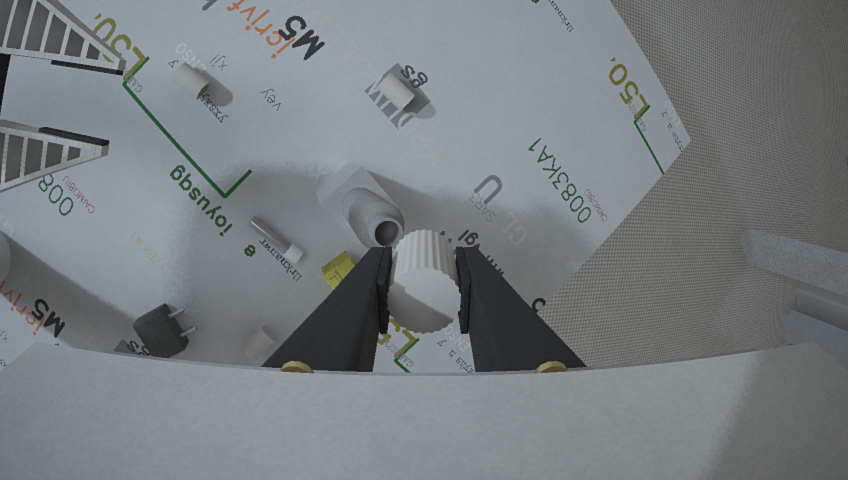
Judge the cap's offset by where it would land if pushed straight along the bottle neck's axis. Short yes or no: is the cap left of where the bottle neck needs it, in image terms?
No
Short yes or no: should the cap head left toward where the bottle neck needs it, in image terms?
Yes
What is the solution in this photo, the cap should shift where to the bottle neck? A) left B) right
A
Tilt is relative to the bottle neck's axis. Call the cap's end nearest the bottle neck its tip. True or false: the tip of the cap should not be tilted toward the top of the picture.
True
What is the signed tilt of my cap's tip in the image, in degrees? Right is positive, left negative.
15°
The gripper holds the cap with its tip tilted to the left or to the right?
The tip is tilted to the right.
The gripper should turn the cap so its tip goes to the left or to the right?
So the tip goes to the left.
